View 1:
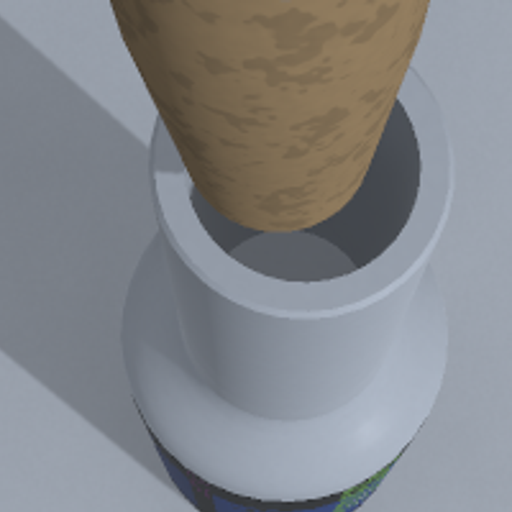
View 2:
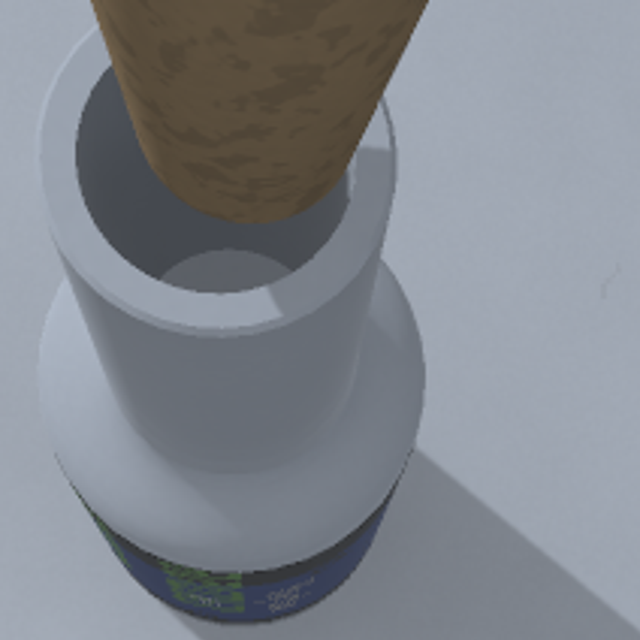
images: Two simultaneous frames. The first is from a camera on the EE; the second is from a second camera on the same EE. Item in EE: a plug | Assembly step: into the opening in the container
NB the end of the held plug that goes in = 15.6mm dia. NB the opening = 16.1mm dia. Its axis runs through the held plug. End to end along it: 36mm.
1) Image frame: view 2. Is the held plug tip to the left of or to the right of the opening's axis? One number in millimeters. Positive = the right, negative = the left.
+1.9
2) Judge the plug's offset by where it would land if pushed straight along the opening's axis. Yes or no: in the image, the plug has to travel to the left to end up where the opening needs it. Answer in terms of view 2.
Yes
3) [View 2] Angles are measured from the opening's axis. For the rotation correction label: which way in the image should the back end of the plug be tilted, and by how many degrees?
Left, 2°
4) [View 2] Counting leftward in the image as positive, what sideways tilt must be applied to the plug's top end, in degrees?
2°
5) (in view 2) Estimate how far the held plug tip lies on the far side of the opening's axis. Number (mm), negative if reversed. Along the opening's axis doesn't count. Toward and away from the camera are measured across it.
+0.2
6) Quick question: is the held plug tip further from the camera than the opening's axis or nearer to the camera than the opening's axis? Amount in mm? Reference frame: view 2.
0.2 mm further
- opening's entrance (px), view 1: (303, 165)
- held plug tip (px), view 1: (277, 138)
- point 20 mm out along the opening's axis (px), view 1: (318, 12)
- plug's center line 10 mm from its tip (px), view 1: (274, 61)
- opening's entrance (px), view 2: (216, 156)
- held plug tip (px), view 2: (247, 113)
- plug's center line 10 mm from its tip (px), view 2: (253, 17)
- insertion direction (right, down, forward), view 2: [-0.05, 0.06, 1.00]
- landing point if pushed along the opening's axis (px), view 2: (248, 152)
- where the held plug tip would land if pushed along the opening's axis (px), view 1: (275, 168)
